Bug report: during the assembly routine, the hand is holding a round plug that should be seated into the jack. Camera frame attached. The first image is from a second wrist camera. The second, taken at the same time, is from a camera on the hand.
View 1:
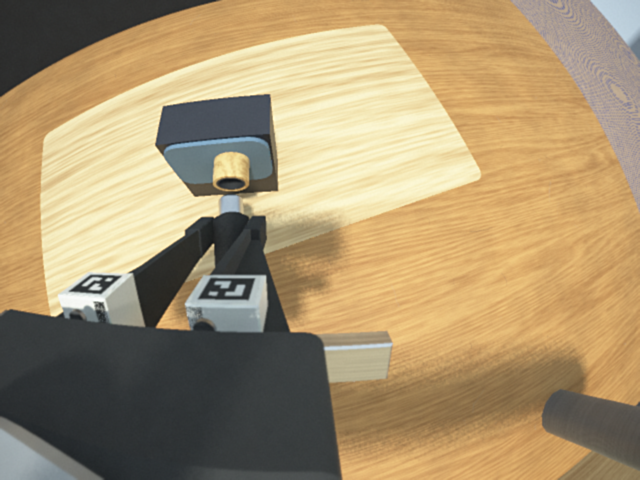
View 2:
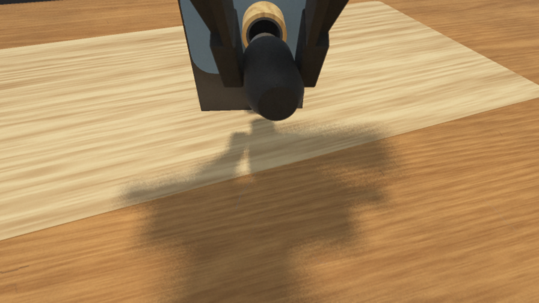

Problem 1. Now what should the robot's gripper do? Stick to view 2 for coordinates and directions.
Tilt the round plug's back end 4 deg left and 2 deg farther from the camera, pivoting on its tip. Move the round plug 1.8 mm closer to the camera. Then guide it straight in.

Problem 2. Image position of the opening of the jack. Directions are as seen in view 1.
[230, 183]

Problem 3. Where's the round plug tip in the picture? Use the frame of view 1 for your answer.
[230, 197]

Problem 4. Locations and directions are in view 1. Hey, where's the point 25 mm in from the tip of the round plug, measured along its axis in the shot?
[232, 238]

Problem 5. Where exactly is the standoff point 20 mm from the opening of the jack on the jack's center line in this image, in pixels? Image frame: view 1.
[230, 216]

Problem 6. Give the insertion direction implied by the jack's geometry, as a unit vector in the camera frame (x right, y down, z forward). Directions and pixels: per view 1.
[-0.07, -0.97, 0.25]

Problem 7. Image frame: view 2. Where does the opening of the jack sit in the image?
[264, 36]

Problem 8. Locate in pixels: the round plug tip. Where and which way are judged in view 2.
[264, 47]

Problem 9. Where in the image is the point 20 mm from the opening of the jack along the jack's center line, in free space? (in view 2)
[266, 56]

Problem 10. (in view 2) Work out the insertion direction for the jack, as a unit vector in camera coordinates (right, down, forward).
[-0.05, -0.71, 0.70]

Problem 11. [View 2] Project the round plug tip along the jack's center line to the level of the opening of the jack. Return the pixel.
[263, 39]

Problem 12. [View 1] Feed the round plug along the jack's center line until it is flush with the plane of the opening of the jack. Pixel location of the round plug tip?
[230, 185]
